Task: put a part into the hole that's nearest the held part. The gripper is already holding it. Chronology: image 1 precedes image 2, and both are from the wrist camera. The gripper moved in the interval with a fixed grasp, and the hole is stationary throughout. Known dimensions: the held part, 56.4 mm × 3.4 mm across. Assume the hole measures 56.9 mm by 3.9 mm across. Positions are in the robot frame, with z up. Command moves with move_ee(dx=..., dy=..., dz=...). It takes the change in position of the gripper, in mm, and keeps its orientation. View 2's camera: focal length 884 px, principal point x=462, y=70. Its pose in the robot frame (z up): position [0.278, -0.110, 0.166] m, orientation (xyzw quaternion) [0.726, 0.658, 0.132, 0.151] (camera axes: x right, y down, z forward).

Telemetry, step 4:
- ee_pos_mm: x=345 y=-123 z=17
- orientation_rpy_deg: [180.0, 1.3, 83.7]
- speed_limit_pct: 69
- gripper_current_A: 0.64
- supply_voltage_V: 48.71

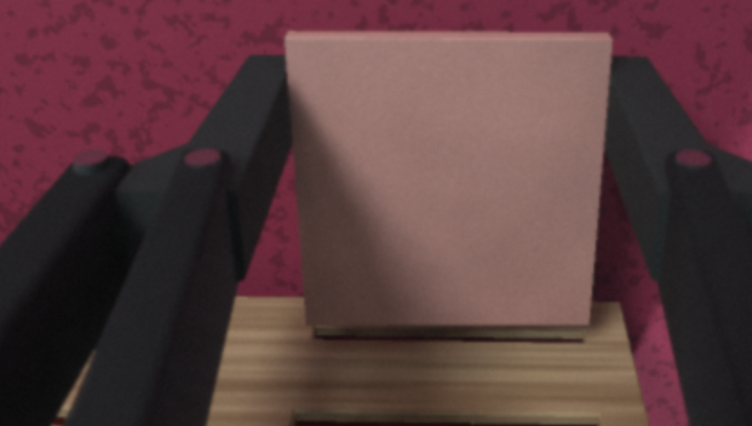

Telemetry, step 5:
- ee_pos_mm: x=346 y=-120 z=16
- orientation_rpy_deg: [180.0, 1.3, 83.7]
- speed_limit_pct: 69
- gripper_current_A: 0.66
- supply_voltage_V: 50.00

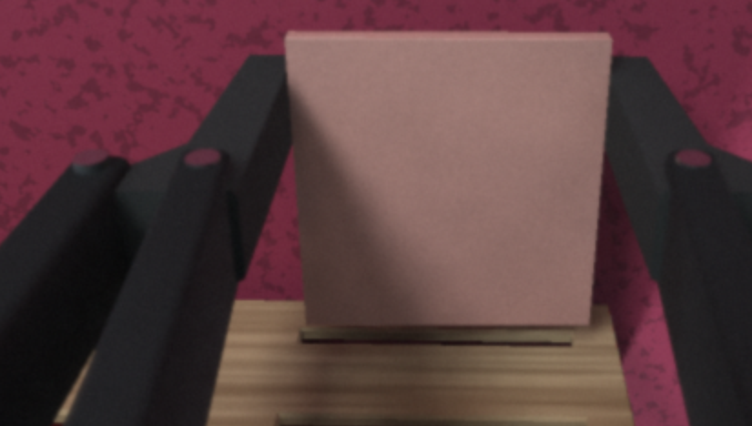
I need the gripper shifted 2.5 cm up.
move_ee(dx=0, dy=0, dz=25)

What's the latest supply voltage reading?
50.00 V
